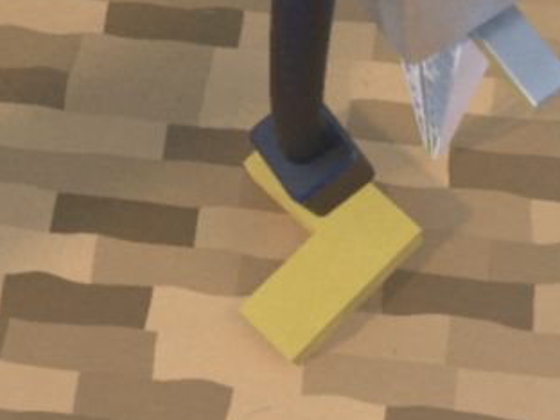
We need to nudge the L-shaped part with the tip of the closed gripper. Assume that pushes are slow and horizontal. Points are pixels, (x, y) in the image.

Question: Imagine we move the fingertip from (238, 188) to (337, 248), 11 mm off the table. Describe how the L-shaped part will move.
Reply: It slides along with almost no turn.
